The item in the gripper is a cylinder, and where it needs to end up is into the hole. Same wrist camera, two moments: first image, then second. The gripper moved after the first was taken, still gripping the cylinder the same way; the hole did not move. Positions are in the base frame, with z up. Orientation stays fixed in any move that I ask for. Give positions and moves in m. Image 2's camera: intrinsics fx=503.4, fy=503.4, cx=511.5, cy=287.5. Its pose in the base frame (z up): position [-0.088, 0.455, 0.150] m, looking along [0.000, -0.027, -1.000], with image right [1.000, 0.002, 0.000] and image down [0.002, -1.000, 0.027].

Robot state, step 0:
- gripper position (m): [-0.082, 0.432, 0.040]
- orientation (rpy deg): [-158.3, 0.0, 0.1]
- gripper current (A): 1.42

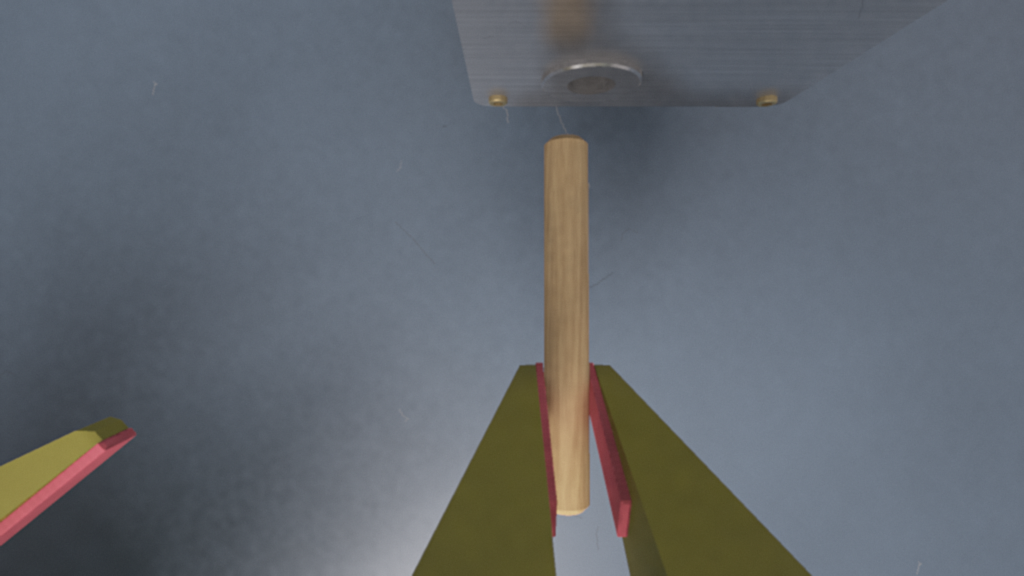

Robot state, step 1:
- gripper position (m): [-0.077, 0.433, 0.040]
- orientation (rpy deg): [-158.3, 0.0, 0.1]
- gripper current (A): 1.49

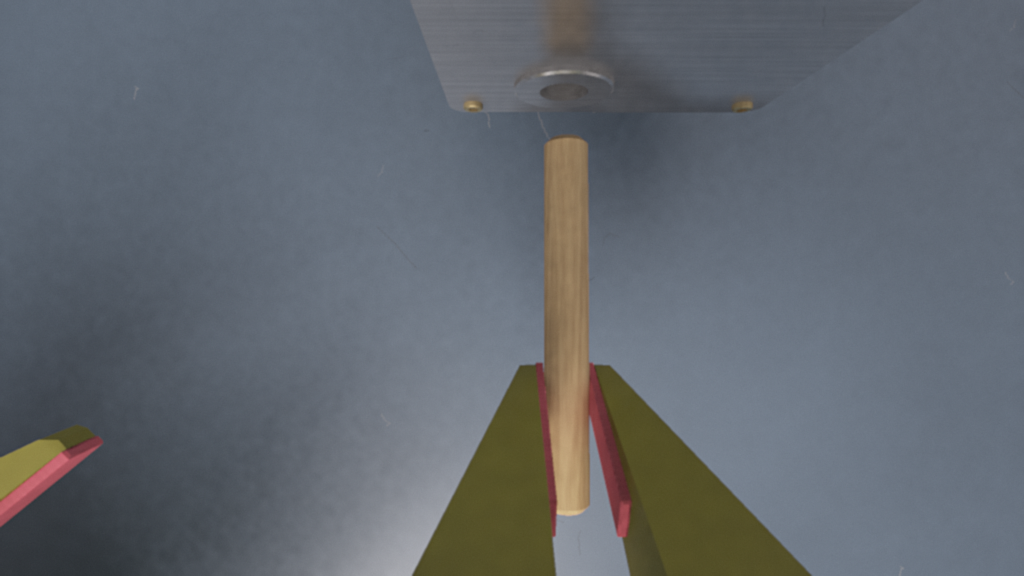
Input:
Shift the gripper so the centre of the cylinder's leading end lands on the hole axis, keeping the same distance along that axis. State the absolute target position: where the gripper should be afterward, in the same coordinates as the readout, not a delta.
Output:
[-0.078, 0.433, 0.047]
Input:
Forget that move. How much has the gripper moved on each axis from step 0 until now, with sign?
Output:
[0.005, 0.001, 0.000]
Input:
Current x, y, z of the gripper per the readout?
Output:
[-0.077, 0.433, 0.040]
